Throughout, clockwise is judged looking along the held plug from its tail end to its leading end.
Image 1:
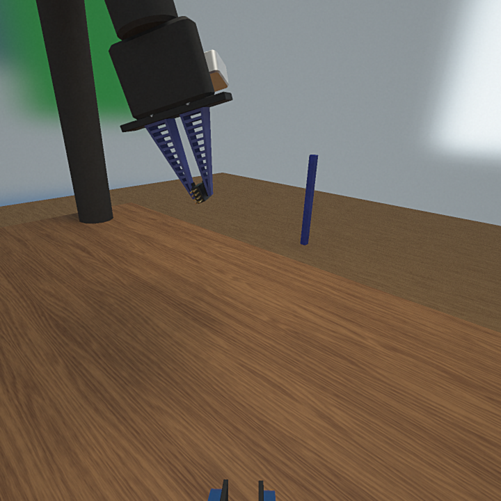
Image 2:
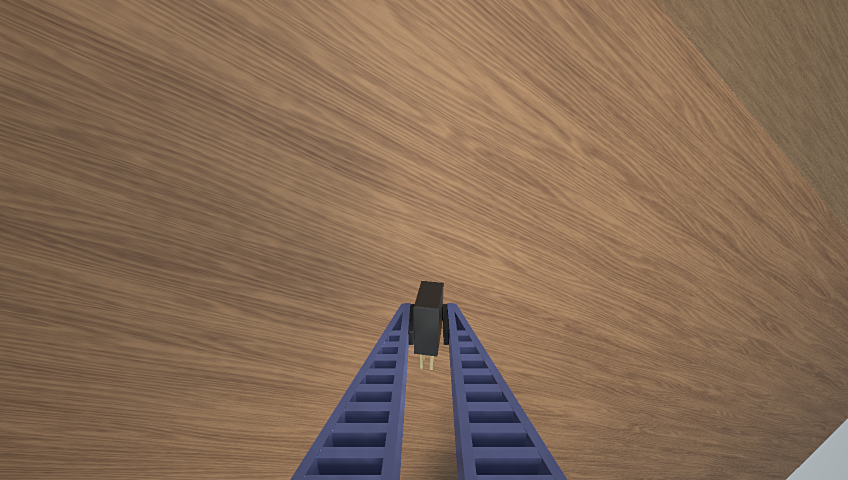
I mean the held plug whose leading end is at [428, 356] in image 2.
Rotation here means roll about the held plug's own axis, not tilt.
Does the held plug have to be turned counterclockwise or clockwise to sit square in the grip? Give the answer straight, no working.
Counterclockwise
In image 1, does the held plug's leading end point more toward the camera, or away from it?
Toward
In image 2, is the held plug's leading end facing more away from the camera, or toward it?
Away
